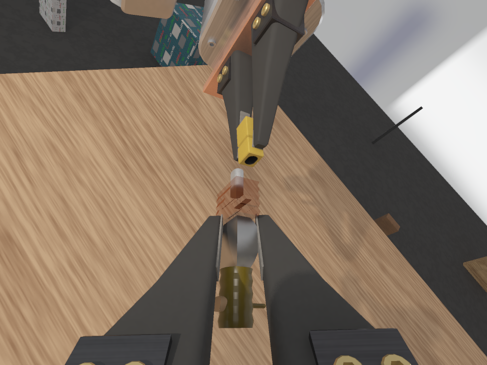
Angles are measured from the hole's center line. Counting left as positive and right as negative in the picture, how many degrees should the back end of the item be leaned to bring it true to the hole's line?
-3°
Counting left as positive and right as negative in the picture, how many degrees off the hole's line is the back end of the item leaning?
3°
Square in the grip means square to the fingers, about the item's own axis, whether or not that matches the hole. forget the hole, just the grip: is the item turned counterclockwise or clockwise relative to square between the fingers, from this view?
clockwise
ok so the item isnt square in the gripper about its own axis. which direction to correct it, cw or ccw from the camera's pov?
ccw
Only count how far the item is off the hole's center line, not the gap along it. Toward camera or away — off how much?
9.2 mm toward the camera.
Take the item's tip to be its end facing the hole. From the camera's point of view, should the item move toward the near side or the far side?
Toward the far side.
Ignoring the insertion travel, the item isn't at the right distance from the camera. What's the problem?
It's too close to the camera.
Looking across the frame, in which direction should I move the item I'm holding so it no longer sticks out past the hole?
To the right.
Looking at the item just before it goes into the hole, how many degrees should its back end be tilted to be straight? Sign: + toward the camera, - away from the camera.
+2°
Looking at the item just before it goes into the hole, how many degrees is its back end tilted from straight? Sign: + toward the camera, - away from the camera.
-2°
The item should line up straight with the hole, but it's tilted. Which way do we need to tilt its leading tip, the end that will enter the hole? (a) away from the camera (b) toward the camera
a
